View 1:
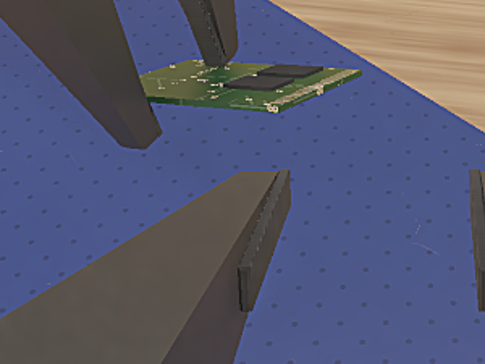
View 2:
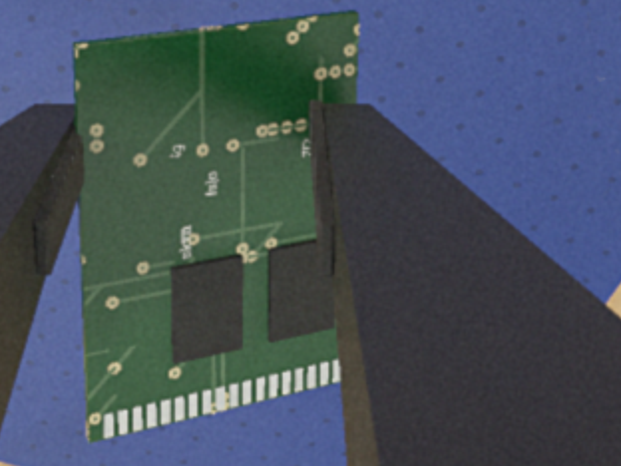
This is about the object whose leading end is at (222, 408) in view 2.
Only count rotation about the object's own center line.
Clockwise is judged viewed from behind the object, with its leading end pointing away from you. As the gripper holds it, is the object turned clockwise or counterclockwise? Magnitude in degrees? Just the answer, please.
22 degrees counterclockwise
